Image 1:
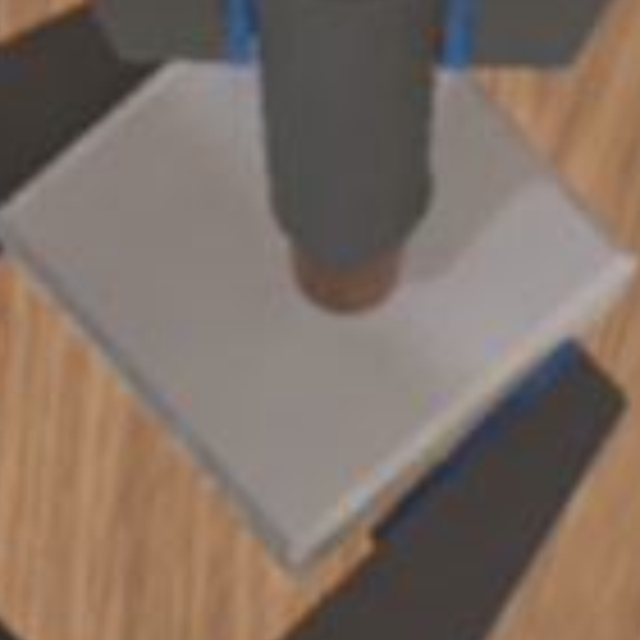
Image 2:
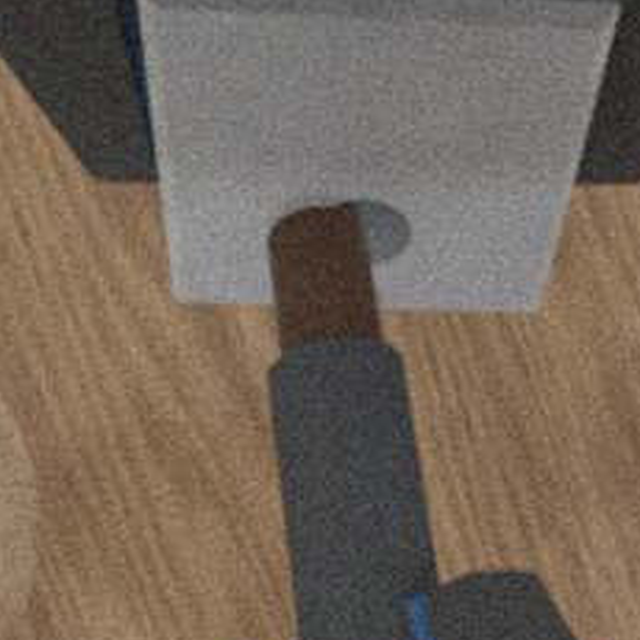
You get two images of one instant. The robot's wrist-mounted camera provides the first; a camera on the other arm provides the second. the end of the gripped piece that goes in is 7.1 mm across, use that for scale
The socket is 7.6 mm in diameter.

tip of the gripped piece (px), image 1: (347, 265)
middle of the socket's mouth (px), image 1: (377, 184)
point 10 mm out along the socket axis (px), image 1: (380, 142)
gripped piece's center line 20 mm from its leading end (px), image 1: (347, 119)
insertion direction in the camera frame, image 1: [-0.03, 0.03, 1.00]
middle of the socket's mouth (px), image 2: (363, 233)
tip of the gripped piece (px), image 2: (315, 234)
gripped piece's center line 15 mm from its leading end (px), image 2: (343, 423)
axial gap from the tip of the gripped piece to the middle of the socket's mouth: 5.5 mm
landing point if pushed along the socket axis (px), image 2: (317, 176)
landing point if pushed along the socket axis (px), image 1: (347, 283)
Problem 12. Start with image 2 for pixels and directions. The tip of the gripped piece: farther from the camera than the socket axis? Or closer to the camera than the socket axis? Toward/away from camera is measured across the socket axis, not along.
closer
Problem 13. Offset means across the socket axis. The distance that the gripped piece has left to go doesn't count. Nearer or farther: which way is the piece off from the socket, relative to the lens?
Nearer
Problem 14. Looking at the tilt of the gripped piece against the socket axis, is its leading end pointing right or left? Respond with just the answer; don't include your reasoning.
left
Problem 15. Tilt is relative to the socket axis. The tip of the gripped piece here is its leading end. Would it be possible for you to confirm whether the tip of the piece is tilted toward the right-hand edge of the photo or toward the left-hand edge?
It is tilted toward the left-hand edge.
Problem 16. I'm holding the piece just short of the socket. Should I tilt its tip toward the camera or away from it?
Away from the camera.
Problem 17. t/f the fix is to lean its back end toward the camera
true
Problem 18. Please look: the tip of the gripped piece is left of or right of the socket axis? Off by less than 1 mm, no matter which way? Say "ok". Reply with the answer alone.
left
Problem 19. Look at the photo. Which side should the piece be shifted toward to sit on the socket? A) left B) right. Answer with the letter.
B
